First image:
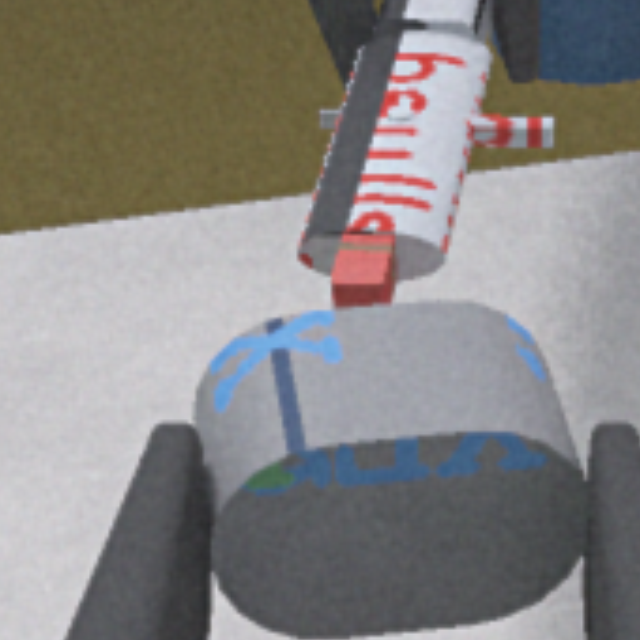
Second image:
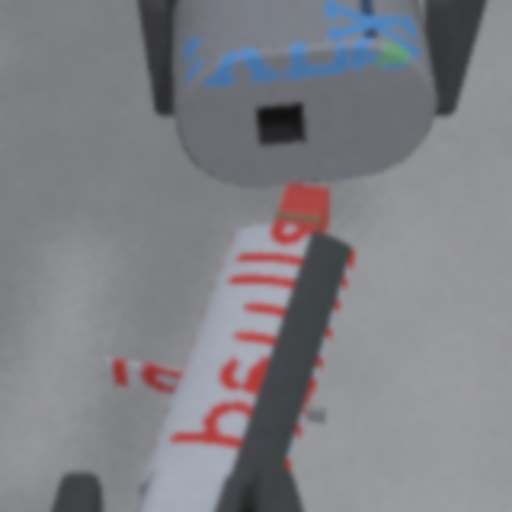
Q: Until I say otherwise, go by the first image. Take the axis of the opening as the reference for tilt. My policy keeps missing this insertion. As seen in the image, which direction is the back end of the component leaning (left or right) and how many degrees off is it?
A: Right, 16 degrees

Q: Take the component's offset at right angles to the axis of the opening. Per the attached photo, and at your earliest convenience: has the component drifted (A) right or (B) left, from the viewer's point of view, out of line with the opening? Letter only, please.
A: B

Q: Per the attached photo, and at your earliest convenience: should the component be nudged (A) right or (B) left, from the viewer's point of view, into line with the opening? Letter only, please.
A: A

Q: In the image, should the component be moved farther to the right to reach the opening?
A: Yes
